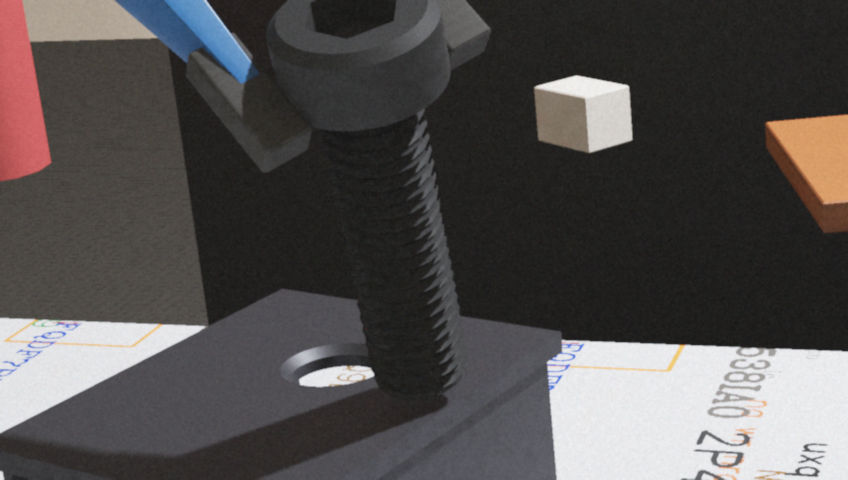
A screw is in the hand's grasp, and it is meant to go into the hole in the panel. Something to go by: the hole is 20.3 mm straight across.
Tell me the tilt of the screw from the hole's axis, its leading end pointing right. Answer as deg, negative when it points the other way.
4

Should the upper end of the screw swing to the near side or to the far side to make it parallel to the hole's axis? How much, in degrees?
Far side, 20°

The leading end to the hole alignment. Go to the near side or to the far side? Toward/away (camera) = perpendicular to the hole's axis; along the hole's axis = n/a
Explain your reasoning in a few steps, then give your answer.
Leading end at (420, 369), hole at (335, 364)
Gap along the axis ≈ 6.0 mm
Pushed straight in, it lands at (423, 396)
Its miss has a component of 42.2 px to the near side
Scale that way ≈ 1.8 px/mm
Offset = 42.2 / 1.8 = 23.4 mm
=> Far side

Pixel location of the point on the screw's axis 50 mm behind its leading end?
(382, 172)

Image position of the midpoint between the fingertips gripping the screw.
(380, 100)

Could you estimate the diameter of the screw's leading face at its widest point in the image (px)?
89 px

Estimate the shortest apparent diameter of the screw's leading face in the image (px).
59 px

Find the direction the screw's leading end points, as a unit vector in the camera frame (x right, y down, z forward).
[0.14, 0.78, 0.61]

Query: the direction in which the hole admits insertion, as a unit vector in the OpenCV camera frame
[0.10, 0.95, 0.30]
